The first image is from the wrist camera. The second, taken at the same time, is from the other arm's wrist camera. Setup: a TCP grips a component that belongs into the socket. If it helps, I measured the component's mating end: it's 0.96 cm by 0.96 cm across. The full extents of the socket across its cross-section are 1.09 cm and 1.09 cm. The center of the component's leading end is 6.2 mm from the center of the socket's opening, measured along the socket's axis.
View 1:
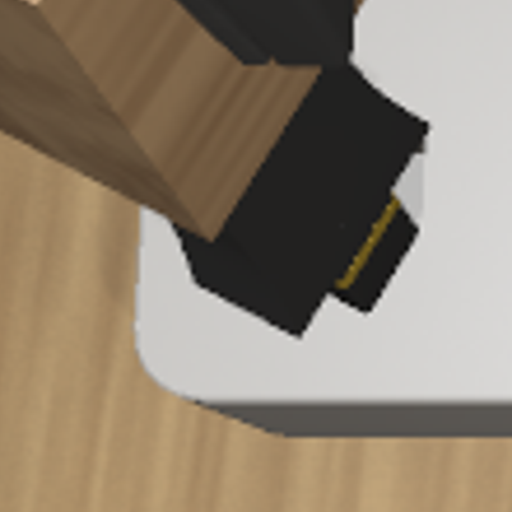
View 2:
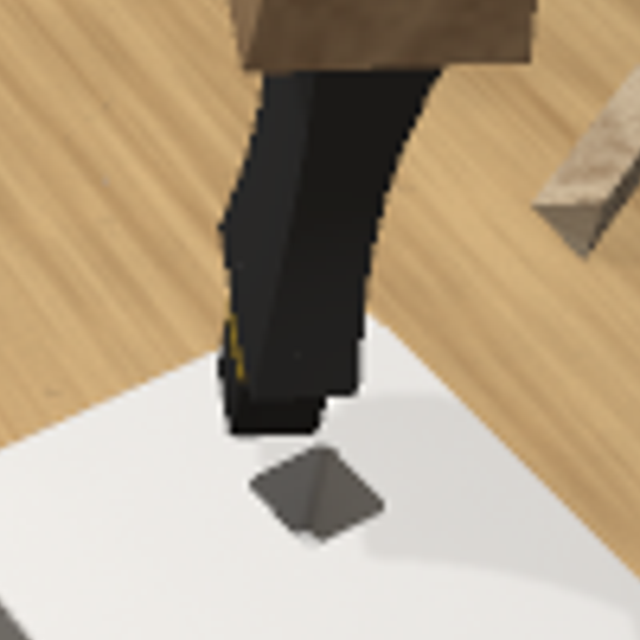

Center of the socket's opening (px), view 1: [367, 170]
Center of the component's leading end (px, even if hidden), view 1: [352, 249]
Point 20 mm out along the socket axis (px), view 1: [305, 116]
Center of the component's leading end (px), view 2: [267, 400]
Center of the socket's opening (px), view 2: [317, 494]
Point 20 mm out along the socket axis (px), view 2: [347, 362]
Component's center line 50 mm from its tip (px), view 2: [344, 38]
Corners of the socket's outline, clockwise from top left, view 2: [243, 481], [326, 440], [390, 508], [307, 551]
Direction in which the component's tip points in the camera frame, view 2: [-0.04, 0.54, 0.84]
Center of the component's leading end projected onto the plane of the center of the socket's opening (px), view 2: [259, 440]
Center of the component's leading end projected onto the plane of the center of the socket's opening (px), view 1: [370, 263]
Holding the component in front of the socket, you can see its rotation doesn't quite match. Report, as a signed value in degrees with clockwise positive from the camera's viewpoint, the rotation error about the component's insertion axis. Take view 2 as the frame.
+28 degrees
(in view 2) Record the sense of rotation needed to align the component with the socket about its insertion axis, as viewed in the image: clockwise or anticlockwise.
anticlockwise
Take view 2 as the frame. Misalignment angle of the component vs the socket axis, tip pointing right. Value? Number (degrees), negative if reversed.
-1
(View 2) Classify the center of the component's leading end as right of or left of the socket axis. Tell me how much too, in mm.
Left, 7 mm
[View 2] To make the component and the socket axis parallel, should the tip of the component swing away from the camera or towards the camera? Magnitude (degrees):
Towards, 5 deg
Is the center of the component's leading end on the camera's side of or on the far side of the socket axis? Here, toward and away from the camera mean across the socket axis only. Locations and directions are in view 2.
Far side
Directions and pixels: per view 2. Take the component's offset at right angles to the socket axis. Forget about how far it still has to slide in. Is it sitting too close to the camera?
No
